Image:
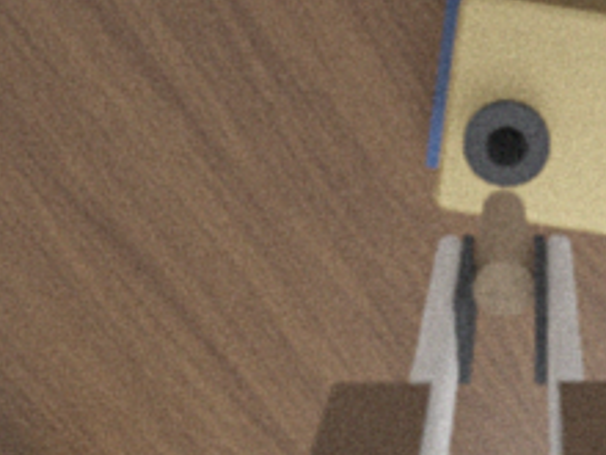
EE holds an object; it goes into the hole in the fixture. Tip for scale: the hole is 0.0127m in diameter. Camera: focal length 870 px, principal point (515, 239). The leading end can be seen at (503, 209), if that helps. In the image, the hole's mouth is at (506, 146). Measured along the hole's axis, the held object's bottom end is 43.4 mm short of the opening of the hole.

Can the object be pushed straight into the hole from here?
Yes. It's lined up and straight, so slide it straight in.
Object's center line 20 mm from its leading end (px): (504, 247)
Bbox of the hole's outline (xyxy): [484, 126, 528, 167]
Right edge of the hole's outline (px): (528, 148)
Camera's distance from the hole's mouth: 25.1 cm
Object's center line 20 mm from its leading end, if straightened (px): (501, 247)
